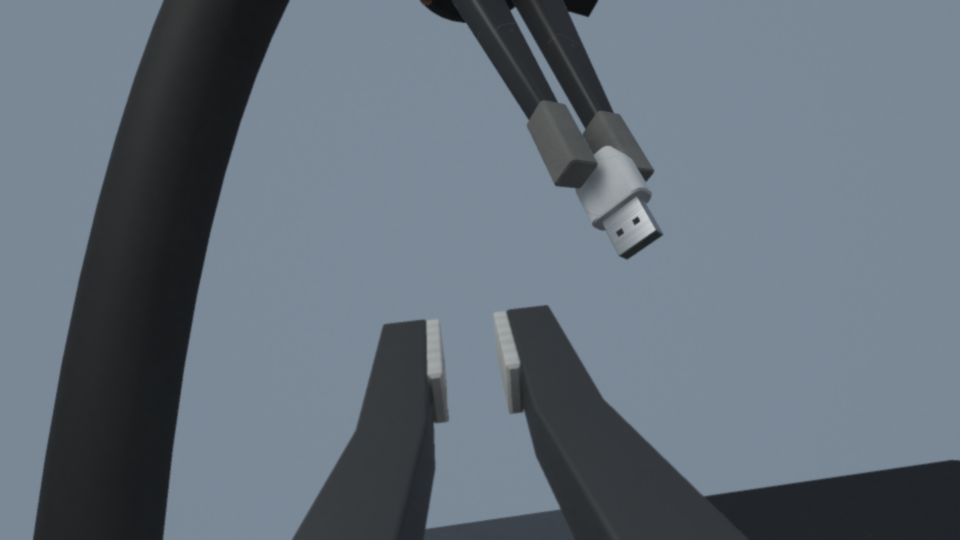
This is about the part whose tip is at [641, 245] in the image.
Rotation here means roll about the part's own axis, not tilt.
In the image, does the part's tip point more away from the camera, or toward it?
toward
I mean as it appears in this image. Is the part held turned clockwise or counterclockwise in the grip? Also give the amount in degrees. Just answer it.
clockwise, 21°
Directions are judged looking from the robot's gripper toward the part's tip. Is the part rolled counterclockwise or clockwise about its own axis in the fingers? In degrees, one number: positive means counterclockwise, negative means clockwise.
+21
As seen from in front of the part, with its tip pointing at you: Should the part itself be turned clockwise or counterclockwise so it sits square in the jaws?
counterclockwise
